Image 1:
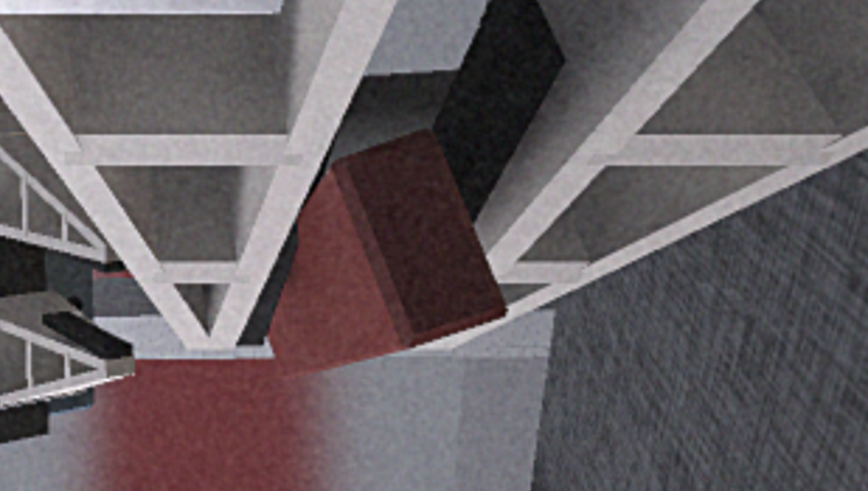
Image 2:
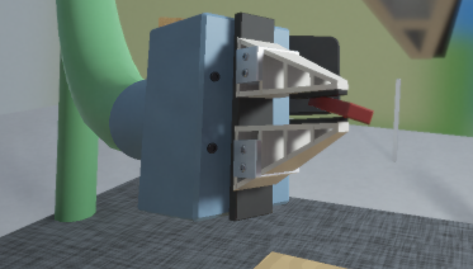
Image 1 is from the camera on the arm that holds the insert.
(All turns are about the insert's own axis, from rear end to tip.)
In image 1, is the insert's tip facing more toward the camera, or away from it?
away
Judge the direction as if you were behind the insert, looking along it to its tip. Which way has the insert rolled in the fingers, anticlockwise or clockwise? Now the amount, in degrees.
18.4 degrees anticlockwise
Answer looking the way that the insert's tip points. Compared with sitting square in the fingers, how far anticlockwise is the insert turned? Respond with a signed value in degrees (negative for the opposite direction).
18.4
